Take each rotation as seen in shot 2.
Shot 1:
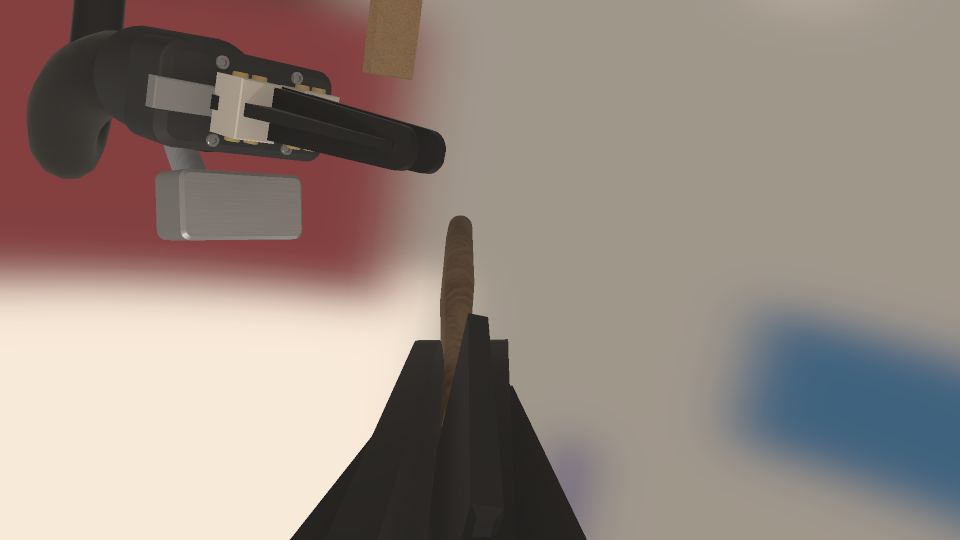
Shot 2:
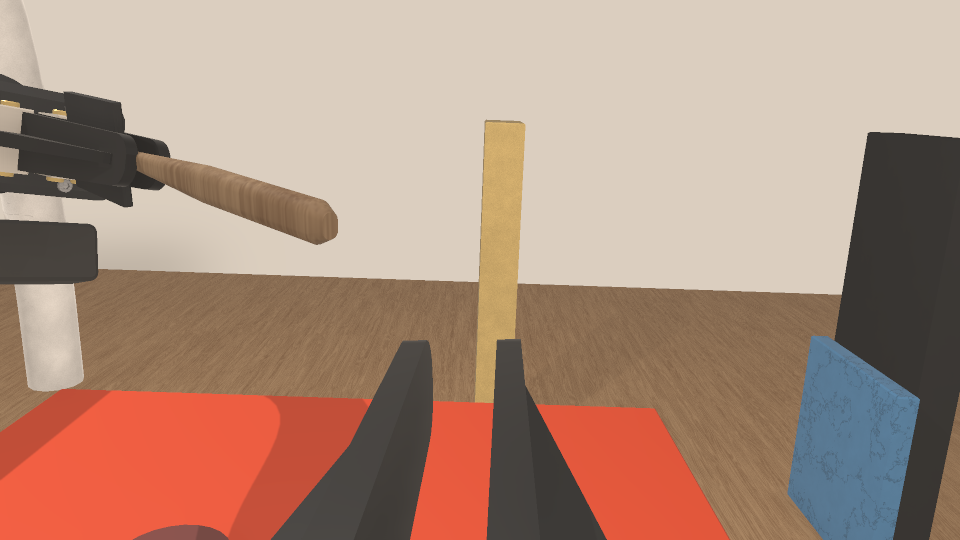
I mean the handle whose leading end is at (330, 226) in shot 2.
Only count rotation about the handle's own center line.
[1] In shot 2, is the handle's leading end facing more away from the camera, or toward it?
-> toward
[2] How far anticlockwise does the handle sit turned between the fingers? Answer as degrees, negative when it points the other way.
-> 13.9
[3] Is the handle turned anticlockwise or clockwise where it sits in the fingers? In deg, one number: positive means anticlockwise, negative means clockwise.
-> 13.9
